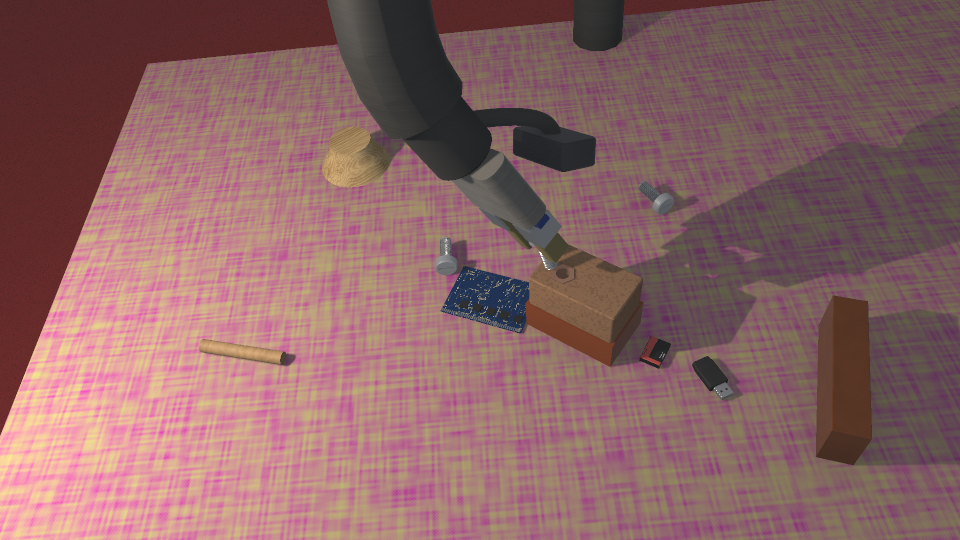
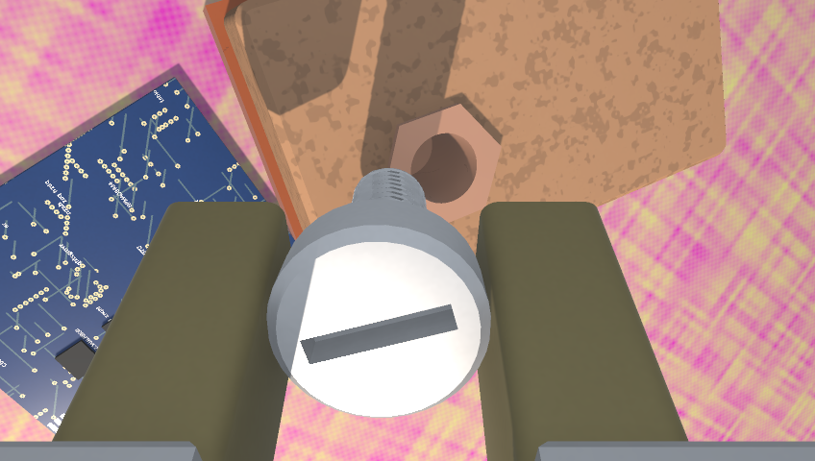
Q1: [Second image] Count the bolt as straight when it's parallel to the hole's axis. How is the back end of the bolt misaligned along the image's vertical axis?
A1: Tilted down
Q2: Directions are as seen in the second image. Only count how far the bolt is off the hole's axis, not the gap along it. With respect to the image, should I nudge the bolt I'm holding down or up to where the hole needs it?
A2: up
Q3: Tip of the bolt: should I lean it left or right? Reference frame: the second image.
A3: Left.
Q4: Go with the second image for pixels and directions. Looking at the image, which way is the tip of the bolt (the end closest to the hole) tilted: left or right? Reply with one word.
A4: right
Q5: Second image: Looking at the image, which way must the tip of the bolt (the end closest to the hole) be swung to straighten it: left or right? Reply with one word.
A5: left
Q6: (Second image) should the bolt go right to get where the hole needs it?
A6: yes
